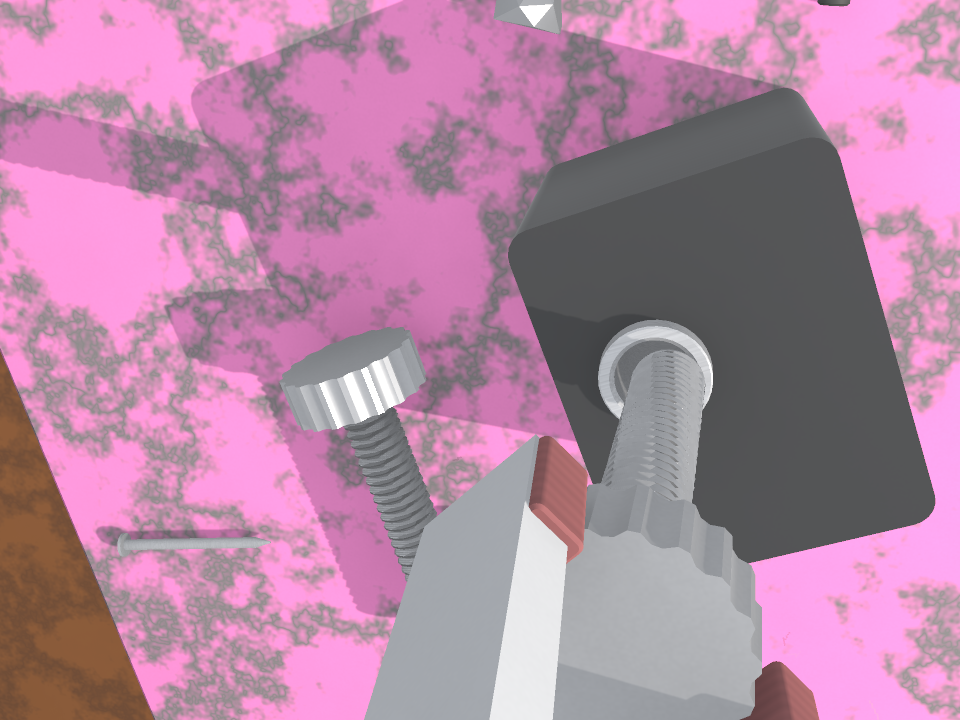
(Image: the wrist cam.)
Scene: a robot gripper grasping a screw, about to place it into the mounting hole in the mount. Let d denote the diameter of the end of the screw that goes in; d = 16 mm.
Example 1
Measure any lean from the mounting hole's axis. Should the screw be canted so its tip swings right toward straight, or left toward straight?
Left
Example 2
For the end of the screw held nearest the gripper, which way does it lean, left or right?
left
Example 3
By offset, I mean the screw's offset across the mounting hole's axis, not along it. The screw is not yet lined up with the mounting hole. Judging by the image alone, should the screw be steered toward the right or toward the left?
Toward the left
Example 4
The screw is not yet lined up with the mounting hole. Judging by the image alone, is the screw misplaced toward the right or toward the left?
Toward the right
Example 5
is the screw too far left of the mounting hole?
no
